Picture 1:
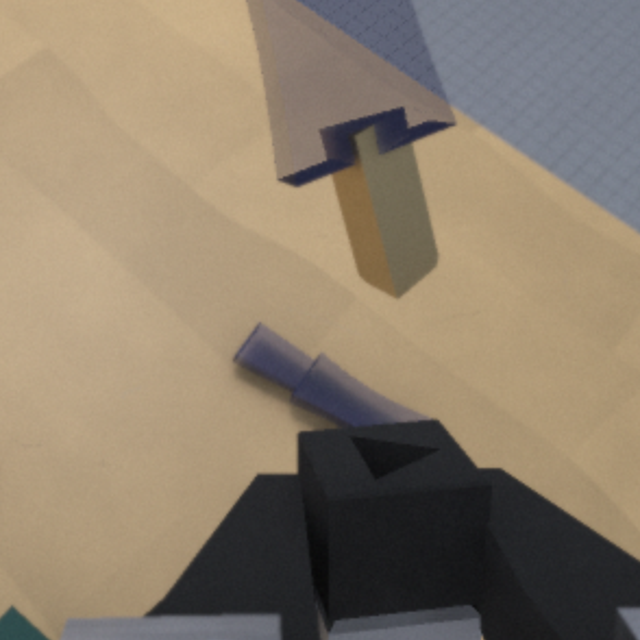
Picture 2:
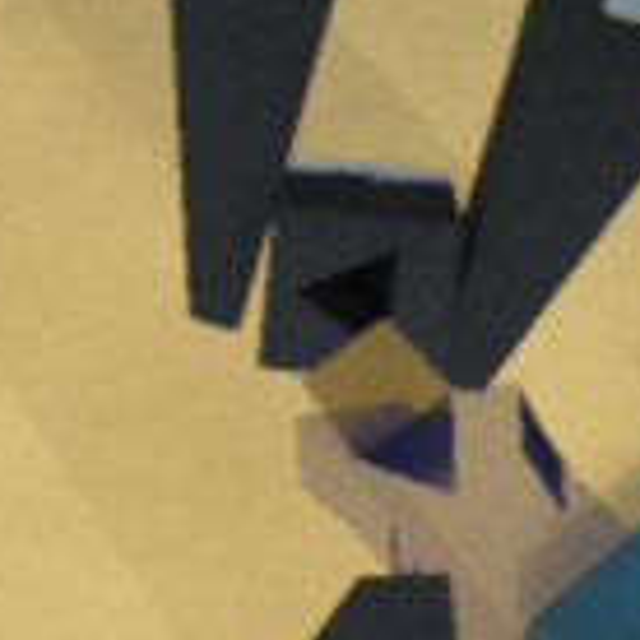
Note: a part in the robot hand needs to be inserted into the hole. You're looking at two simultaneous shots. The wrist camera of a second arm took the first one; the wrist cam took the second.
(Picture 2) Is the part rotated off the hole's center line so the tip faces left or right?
Left
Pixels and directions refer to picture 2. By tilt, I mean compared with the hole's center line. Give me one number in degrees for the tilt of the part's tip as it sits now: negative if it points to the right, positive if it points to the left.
+15.4°
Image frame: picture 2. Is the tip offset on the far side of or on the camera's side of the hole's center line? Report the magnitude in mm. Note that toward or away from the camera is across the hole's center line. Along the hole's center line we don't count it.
0 mm
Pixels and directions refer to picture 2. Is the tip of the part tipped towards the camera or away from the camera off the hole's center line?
Towards
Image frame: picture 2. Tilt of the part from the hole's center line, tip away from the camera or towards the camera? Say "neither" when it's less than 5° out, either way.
neither
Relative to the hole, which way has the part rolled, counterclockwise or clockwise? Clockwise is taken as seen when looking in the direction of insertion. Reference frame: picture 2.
Counterclockwise
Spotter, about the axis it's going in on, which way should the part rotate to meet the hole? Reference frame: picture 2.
Clockwise
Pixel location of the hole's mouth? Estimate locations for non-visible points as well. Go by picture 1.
[388, 454]
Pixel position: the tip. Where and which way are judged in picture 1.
[399, 282]
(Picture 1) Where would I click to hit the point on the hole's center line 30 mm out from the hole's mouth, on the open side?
[395, 193]
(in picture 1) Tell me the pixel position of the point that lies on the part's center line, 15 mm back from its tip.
[364, 147]
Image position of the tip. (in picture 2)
[356, 369]
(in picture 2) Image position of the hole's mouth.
[359, 299]
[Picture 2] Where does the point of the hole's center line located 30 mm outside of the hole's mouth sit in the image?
[365, 413]
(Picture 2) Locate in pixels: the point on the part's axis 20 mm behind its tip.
[433, 462]
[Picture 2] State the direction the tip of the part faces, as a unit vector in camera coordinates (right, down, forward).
[-0.24, -0.26, 0.94]
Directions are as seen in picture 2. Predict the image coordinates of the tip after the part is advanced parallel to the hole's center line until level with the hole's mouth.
[353, 295]
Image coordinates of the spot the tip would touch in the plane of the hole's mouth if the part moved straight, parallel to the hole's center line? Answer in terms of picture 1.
[394, 454]
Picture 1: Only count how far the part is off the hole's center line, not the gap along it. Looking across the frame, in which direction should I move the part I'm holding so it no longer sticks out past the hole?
To the left.
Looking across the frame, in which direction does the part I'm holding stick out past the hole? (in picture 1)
To the right.
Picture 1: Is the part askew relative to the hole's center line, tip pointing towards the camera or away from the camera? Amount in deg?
5.4° away
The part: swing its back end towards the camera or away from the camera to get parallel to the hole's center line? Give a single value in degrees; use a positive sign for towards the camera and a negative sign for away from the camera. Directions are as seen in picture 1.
-5.4
